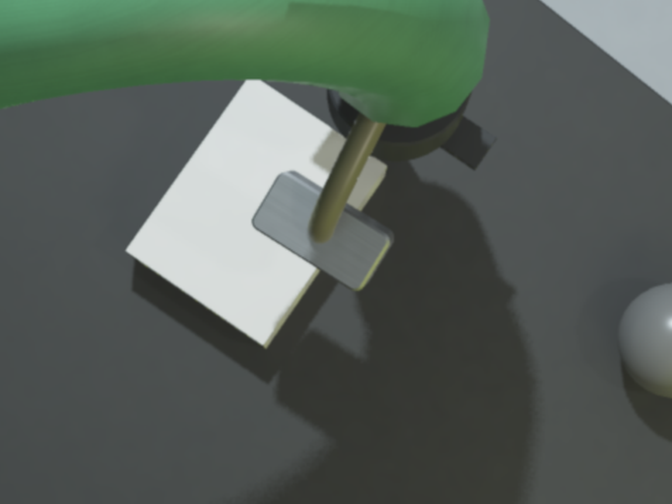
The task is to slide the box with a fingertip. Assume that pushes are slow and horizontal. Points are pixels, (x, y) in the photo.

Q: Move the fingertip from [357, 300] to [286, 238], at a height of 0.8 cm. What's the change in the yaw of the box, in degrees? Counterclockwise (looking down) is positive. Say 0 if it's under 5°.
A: 0
